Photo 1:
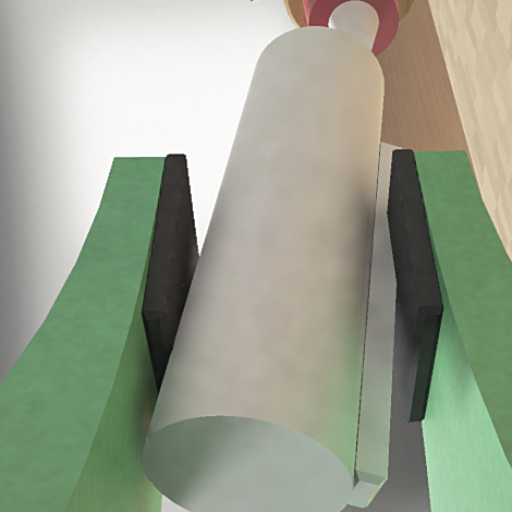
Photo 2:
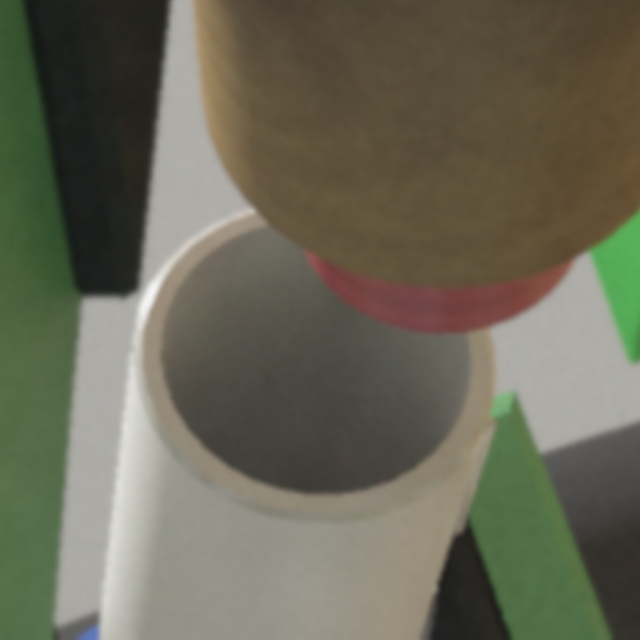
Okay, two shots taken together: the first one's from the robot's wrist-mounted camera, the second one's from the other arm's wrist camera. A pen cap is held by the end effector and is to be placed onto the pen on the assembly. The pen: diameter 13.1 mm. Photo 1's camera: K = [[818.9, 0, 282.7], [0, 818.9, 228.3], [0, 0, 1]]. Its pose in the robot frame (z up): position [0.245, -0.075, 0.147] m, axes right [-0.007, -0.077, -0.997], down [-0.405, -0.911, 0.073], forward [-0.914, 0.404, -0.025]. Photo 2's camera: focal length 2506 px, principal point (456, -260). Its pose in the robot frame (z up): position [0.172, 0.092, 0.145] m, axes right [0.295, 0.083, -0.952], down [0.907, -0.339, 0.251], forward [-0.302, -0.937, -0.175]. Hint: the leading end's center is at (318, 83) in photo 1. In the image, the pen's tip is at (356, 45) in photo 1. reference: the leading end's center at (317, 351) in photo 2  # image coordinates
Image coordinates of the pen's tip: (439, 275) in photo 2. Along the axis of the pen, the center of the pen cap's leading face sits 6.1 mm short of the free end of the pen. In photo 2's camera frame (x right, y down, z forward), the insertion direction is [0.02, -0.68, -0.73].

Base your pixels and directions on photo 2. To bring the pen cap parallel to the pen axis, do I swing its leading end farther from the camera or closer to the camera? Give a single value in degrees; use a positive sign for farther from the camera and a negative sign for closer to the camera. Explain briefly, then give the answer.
Leading end at (317, 351)
20 mm back along its center line: (271, 569)
If it were straight, that would be at (325, 554)
The difference has a component of 16.4 px closer to the camera
At about 19.43 px/mm, that's 16.4 / 19.43 = 0.8 mm
Its back end leans asin(0.8 / 20) = 2° that way, so its leading end points farther from the camera
Answer: -2
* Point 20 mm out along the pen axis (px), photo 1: (370, 142)
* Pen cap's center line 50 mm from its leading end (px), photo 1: (252, 441)
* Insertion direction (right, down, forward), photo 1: [-0.01, -0.69, 0.73]
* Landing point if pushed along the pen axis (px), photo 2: (314, 278)
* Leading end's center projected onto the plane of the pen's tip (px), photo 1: (316, 57)
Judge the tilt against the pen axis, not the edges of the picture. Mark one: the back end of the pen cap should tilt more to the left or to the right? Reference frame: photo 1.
right
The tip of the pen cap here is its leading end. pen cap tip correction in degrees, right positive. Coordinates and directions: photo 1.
-8
